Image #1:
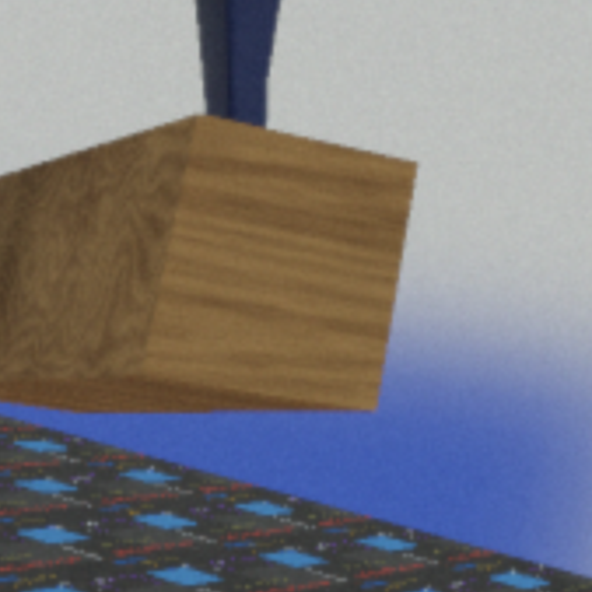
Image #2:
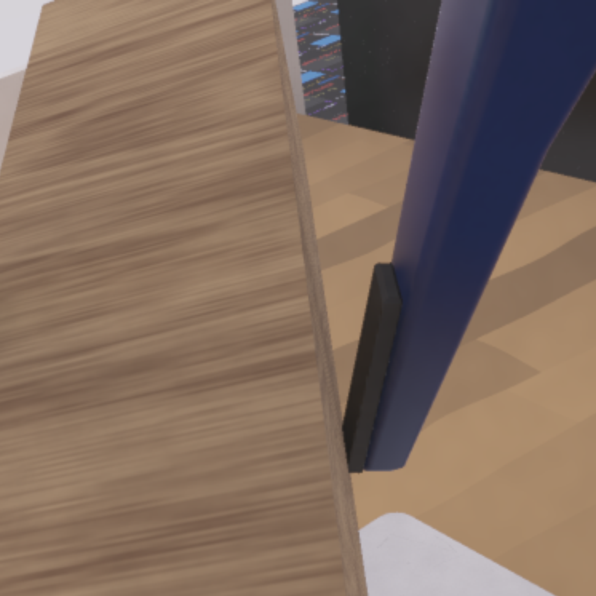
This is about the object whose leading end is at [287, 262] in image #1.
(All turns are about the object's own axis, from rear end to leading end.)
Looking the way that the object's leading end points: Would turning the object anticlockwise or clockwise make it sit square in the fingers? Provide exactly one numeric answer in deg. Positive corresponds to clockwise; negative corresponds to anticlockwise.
17

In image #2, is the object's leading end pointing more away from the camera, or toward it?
Away

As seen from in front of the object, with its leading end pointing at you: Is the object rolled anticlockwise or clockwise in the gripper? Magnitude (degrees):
17° clockwise
